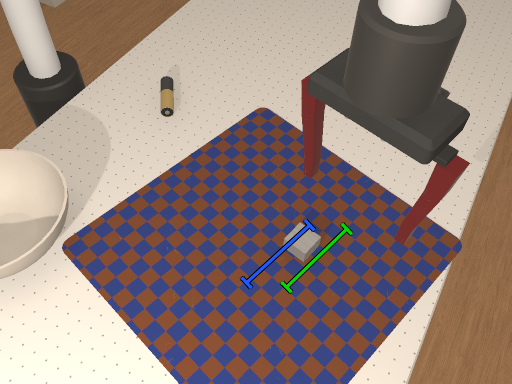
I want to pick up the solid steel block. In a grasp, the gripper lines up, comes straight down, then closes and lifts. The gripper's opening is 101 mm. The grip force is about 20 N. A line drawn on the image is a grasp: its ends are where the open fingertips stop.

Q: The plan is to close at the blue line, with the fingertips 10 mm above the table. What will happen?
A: It's held firmly, and lifts cleanly.
